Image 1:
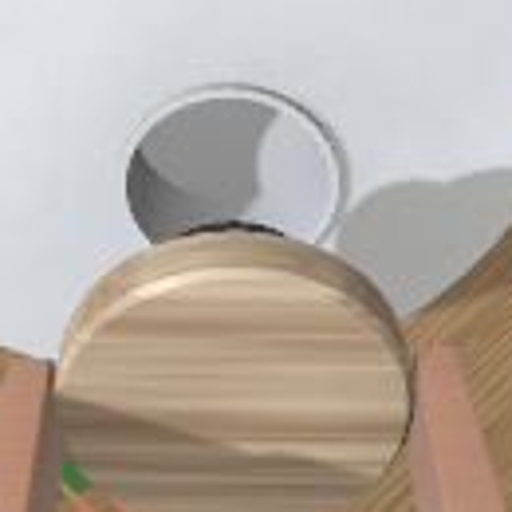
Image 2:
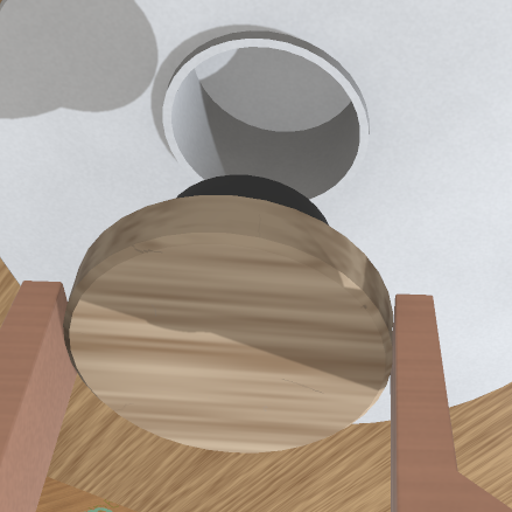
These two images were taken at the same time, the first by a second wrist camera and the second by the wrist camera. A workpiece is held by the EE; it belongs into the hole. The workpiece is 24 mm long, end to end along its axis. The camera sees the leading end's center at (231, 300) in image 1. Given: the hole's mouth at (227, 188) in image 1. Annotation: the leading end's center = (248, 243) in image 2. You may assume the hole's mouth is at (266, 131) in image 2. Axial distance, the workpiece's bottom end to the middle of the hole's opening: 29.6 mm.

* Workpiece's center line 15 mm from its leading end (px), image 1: (233, 370)
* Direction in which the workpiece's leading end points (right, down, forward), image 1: [0.04, -0.70, 0.71]
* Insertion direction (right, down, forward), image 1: [0.03, -0.70, 0.72]
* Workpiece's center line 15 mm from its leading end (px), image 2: (238, 312)
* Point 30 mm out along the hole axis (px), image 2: (248, 245)
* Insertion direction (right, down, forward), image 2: [-0.02, -0.74, 0.67]
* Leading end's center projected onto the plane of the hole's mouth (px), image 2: (266, 131)
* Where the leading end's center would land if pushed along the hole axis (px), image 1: (228, 189)

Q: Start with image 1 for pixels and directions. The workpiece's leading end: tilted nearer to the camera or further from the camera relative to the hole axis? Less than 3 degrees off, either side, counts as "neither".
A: neither

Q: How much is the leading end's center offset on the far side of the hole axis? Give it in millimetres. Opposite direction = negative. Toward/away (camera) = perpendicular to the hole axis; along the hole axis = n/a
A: 0.1
